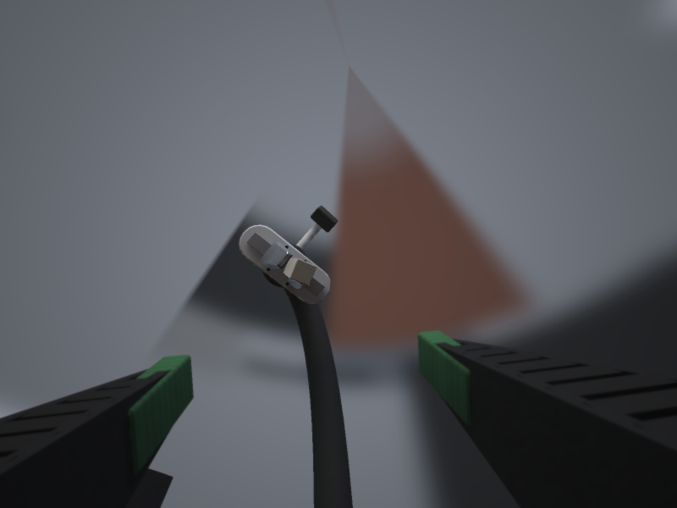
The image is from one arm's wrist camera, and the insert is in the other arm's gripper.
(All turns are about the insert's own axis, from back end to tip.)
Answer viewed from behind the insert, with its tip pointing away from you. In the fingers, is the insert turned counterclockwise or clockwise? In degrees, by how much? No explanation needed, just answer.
Clockwise, 15.8°
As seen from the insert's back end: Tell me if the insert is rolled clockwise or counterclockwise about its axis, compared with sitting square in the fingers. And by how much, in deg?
Clockwise, 15.8°
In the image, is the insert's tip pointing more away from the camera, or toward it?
Toward
